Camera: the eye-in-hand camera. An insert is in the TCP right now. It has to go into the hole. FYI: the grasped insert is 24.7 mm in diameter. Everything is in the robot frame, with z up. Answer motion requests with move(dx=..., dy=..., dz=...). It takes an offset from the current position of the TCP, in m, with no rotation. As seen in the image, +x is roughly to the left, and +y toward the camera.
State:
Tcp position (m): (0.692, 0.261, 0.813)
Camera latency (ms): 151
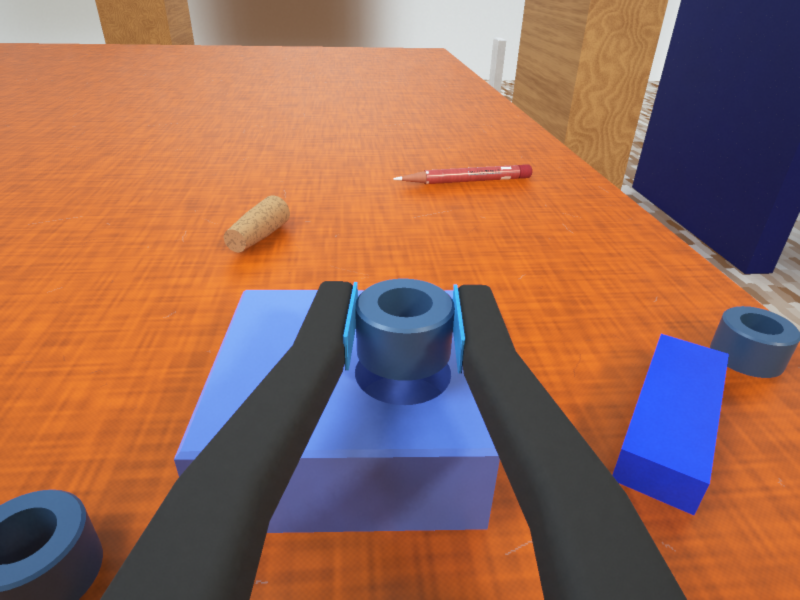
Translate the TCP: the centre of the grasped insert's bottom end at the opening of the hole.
move(dx=0.000, dy=0.000, dz=-0.007)
